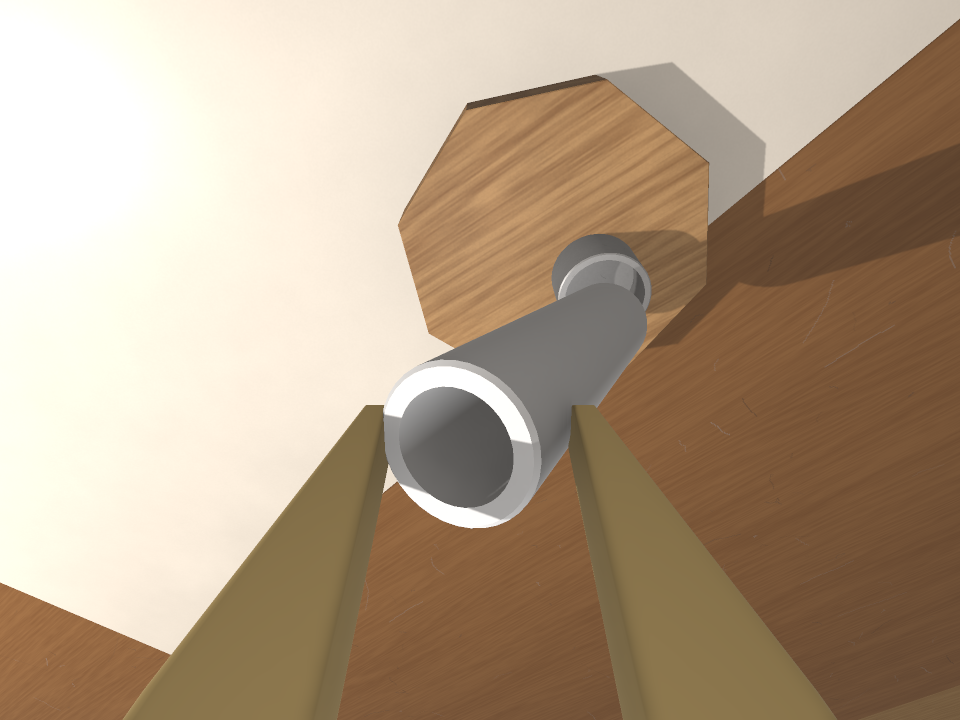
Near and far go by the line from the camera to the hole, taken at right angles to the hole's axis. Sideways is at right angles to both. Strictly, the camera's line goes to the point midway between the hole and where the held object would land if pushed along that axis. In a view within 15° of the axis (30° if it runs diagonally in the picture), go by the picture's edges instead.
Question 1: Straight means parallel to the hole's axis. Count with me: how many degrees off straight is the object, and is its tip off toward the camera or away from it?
26 degrees, away from the camera.
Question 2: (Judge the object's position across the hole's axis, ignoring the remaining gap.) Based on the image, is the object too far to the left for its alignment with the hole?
Yes
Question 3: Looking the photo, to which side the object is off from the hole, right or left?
Left
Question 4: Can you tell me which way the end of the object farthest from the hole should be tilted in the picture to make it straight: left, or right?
Right
